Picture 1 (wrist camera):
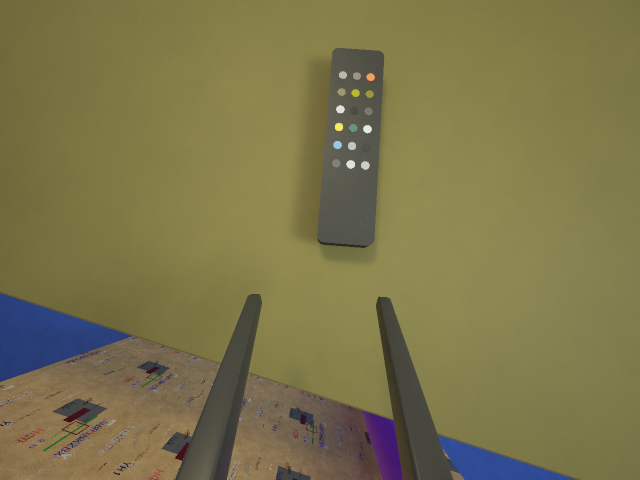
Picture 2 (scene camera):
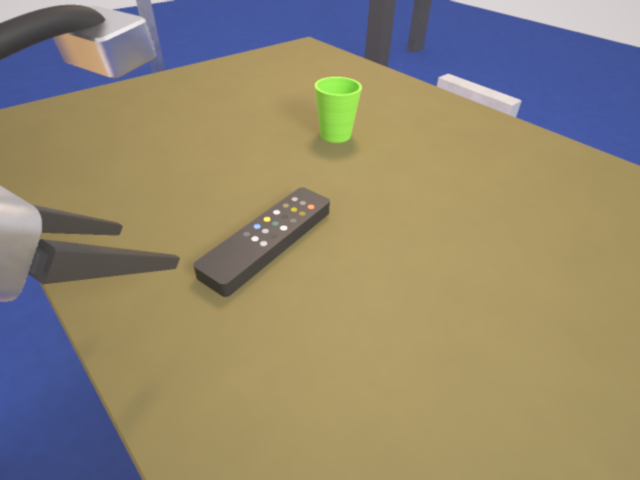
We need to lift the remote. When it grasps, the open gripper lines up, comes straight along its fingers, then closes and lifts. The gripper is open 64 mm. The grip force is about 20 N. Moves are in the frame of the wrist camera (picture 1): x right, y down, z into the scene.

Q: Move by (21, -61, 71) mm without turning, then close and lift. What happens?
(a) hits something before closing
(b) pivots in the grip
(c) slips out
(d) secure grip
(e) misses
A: d
